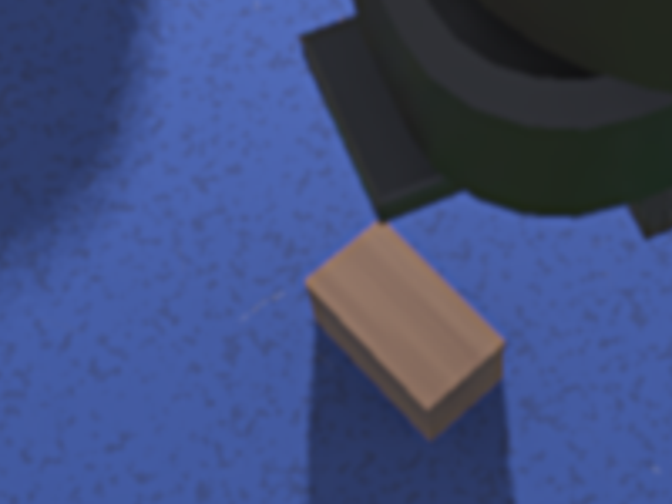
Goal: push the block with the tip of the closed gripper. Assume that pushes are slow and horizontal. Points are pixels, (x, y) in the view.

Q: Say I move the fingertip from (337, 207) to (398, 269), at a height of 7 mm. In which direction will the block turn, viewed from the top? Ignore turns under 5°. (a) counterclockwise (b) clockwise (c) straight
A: b
